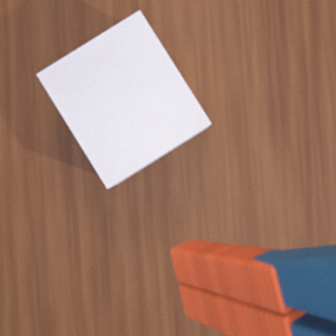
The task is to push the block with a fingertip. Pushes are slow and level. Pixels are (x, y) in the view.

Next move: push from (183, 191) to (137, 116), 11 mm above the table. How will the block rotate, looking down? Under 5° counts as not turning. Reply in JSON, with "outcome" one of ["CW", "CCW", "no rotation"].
{"outcome": "no rotation"}
